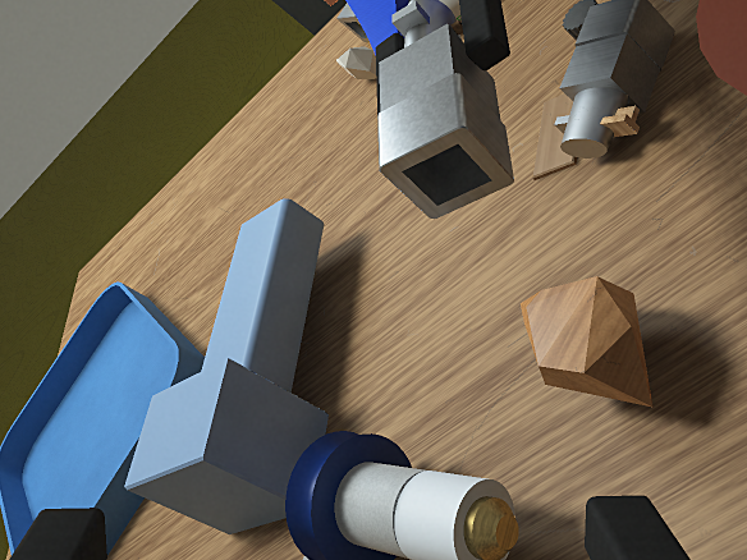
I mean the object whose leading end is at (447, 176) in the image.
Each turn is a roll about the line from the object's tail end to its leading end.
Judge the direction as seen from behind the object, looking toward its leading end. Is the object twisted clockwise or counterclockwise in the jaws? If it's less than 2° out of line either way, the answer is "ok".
counterclockwise
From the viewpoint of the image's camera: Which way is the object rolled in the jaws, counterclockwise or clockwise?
clockwise
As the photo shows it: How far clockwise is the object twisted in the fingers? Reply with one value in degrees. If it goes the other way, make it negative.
7
